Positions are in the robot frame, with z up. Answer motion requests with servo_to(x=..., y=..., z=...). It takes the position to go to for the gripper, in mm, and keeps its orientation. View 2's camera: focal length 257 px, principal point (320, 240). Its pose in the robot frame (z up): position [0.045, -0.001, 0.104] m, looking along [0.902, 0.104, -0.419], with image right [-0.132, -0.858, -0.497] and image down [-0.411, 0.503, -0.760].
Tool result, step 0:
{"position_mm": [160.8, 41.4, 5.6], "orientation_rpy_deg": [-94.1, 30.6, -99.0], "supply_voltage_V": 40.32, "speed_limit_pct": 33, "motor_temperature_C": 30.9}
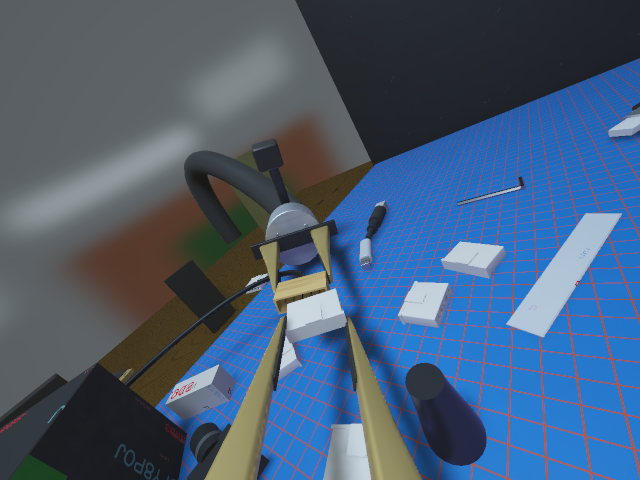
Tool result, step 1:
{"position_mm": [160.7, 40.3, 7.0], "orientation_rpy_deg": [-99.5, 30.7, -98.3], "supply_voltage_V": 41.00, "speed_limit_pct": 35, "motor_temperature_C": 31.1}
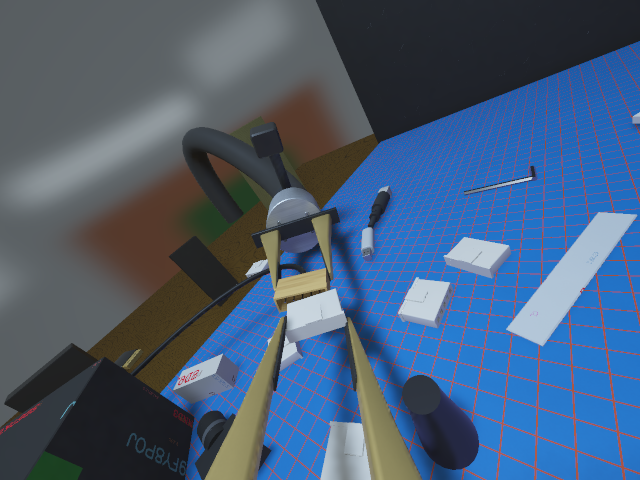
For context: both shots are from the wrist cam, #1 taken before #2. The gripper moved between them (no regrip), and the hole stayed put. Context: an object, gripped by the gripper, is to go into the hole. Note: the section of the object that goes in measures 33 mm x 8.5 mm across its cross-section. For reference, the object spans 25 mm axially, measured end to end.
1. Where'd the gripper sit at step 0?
[160.8, 41.4, 5.6]

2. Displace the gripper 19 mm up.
servo_to(x=160.7, y=40.3, z=26.0)
